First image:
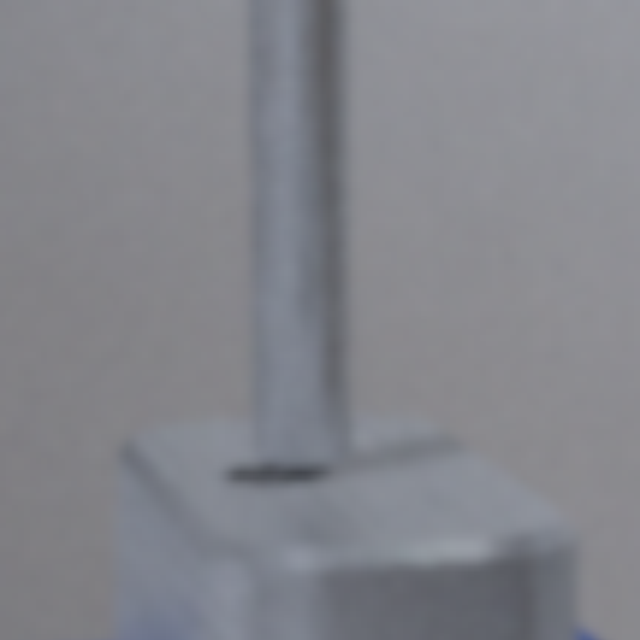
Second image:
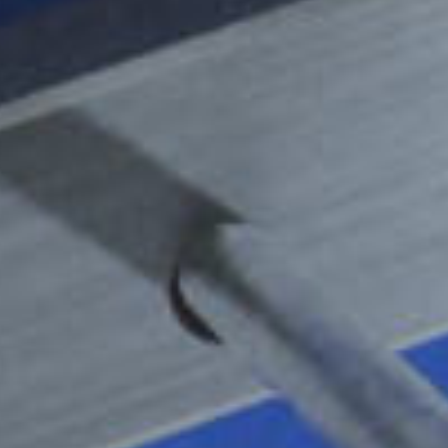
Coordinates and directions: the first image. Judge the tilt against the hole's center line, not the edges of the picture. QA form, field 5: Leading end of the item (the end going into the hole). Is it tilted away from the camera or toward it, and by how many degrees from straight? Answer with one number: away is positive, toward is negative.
10.3°
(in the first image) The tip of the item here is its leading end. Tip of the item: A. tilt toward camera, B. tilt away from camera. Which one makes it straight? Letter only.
A
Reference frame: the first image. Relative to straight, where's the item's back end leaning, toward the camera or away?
It's leaning toward the camera.
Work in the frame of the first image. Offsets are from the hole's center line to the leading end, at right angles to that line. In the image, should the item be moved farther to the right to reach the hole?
No
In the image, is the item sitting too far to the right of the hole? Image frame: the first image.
Yes
